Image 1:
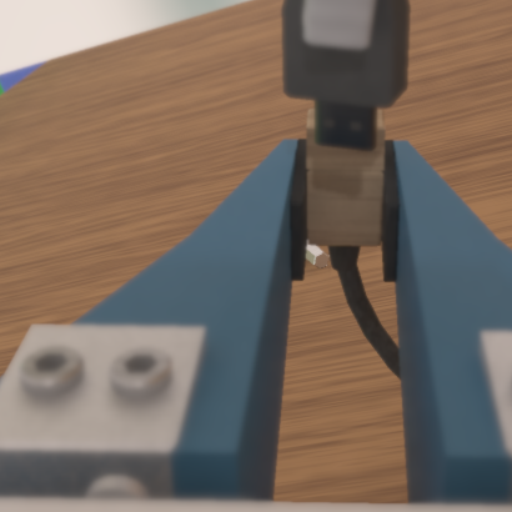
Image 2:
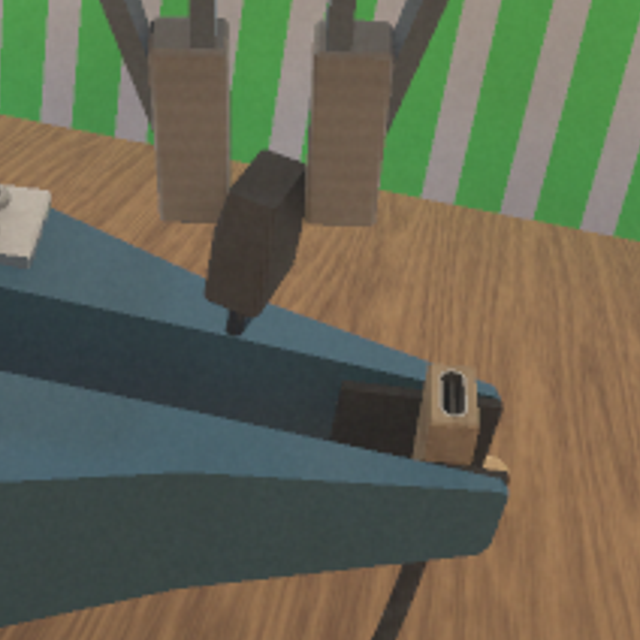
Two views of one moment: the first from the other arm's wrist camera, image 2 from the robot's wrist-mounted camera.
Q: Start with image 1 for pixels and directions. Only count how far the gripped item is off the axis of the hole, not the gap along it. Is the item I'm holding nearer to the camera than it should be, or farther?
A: It's nearer than it should be.

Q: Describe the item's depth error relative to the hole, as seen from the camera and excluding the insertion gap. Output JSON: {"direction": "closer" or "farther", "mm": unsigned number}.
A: {"direction": "closer", "mm": 31.0}

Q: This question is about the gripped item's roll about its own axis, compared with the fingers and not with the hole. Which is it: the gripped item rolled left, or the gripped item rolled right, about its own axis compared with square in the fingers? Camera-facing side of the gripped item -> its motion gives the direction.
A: Left

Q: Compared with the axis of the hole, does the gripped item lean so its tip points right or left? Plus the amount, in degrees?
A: 0°

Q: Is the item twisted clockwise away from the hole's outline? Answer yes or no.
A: Yes

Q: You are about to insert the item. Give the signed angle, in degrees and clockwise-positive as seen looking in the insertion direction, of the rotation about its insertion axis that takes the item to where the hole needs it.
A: -18°

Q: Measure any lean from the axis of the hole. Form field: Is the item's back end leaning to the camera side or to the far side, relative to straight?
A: The back end leans 7° to the far side.

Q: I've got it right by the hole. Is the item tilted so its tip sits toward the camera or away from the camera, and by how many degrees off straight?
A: Tip toward the camera, 7°

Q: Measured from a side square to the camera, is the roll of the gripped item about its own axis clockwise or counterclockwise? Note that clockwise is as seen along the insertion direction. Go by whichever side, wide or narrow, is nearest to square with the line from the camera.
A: Clockwise
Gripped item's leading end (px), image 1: (345, 145)
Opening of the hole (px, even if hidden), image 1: (346, 117)
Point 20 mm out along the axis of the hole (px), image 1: (347, 2)
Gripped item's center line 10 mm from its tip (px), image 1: (345, 71)
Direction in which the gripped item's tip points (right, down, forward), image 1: [-0.01, 0.93, 0.37]
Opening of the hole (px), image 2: (453, 393)
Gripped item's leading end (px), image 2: (242, 320)
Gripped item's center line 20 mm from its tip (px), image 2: (264, 204)
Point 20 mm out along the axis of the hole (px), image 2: (473, 287)
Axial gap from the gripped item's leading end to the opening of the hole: 0.0114 m
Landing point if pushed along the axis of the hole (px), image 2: (241, 378)
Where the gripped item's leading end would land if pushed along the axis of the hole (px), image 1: (344, 219)
